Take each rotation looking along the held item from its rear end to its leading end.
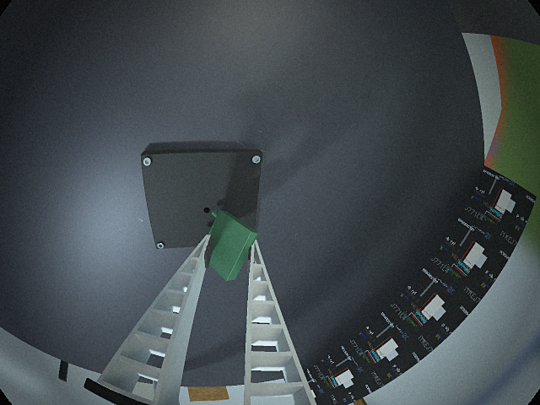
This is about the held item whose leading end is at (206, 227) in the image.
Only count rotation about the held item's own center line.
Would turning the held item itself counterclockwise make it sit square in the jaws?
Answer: Yes
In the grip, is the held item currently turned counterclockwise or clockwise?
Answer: Clockwise
